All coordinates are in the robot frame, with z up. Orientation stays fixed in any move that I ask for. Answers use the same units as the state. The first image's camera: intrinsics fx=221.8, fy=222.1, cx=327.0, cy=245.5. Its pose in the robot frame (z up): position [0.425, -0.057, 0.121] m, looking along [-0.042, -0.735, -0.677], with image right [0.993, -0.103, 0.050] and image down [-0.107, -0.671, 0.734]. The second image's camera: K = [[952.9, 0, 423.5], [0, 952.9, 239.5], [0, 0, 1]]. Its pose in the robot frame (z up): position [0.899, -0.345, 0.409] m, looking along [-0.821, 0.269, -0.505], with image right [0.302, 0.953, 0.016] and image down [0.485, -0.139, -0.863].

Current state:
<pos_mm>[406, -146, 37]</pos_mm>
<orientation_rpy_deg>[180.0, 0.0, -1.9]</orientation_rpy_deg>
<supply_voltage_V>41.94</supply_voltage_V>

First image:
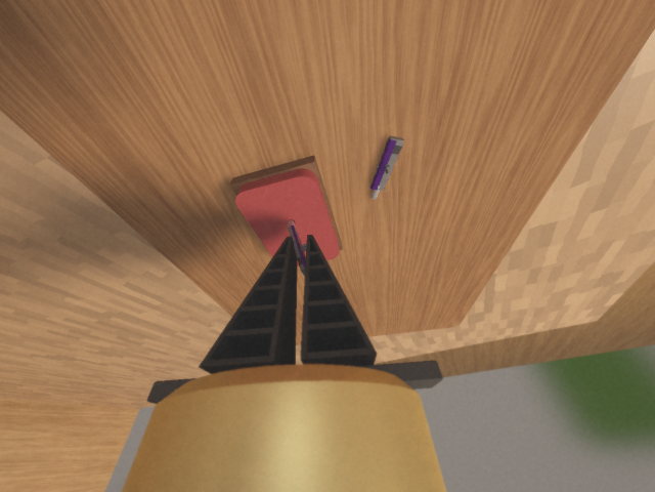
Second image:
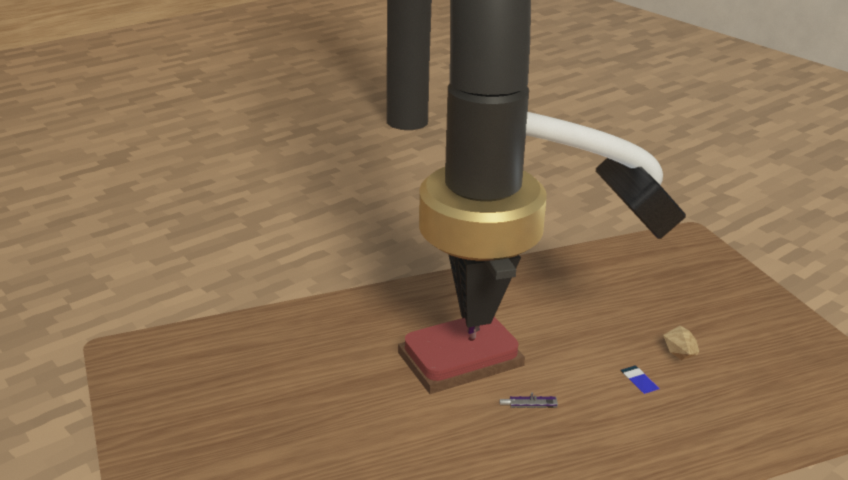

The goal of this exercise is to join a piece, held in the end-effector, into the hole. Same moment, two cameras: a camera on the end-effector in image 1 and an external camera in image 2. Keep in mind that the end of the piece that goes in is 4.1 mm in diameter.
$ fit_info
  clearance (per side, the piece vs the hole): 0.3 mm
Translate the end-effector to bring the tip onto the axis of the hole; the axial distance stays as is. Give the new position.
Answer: [406, -147, 37]
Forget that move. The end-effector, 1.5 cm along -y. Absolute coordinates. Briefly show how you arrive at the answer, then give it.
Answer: Now at [406, -146, 37]
Move by [0, -15, 0]
x: 406 + 0 = 406
y: -146 - 15 = -161
z: 37 + 0 = 37
Answer: [406, -161, 37]
